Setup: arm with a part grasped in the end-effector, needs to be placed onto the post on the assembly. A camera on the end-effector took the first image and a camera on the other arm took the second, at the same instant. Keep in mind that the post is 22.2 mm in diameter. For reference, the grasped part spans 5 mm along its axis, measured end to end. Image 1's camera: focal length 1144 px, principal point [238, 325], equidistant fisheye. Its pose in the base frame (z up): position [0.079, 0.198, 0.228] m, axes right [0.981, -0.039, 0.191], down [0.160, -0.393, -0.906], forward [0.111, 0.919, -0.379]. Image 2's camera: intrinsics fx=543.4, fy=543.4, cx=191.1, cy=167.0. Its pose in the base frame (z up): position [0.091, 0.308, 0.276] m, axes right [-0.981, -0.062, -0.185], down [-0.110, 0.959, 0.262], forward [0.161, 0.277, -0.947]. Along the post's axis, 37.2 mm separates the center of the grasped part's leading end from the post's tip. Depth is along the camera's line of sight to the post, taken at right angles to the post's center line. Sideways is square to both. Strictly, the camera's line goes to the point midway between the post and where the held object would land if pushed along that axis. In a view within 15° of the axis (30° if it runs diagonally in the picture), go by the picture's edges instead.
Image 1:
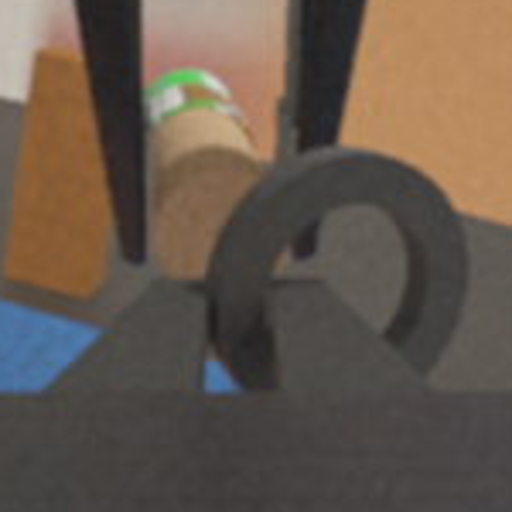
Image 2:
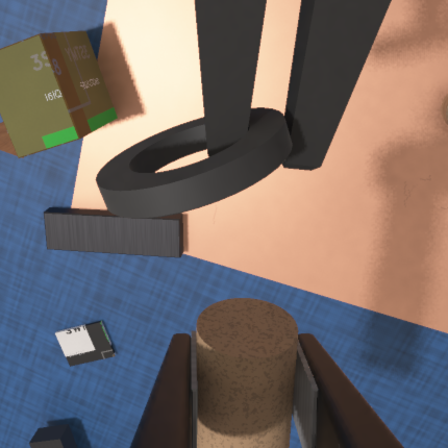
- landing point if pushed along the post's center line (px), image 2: [196, 336]
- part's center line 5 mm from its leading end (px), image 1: [349, 294]

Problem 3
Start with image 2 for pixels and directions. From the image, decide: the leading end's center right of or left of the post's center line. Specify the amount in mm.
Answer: 11 mm left

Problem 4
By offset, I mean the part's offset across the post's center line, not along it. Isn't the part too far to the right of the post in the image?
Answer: No
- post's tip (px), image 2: [246, 325]

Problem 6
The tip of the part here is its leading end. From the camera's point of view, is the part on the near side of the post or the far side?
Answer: The near side.

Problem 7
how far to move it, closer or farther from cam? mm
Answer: farther, 5 mm
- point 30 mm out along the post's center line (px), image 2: [252, 198]
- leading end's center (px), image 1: [330, 282]

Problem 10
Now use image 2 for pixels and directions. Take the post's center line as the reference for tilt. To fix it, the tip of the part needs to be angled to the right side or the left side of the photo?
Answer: It needs to be angled to the left side.

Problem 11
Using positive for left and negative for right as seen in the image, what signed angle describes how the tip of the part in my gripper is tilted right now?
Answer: -19°
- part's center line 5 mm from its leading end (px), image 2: [189, 147]
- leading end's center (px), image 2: [197, 170]
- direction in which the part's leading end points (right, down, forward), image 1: [-0.41, -0.32, 0.85]
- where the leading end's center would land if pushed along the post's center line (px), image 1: [290, 210]
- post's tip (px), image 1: [222, 235]
